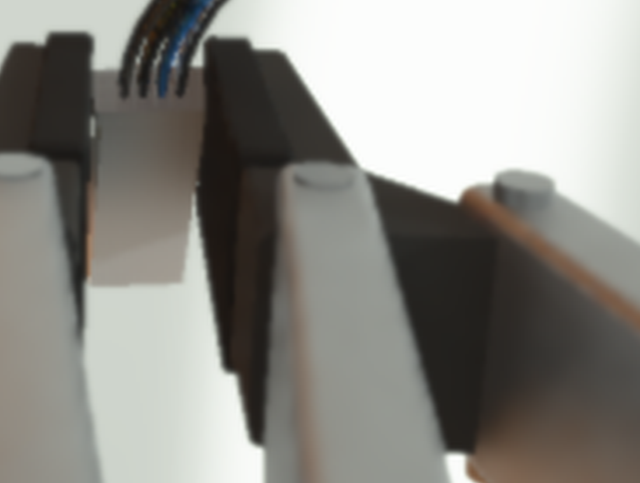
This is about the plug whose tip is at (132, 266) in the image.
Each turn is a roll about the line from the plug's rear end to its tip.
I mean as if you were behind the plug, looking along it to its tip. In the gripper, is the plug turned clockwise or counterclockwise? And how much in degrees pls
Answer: 7° counterclockwise
